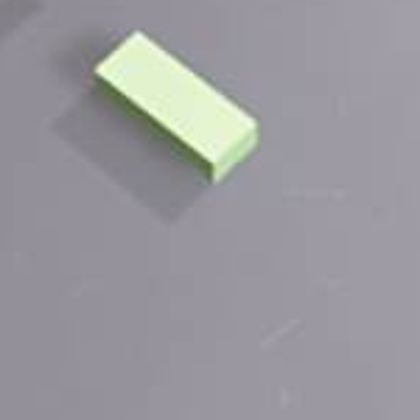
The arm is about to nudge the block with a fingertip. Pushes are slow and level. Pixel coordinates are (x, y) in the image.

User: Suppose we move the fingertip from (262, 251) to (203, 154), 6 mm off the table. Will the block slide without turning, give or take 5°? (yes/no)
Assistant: yes
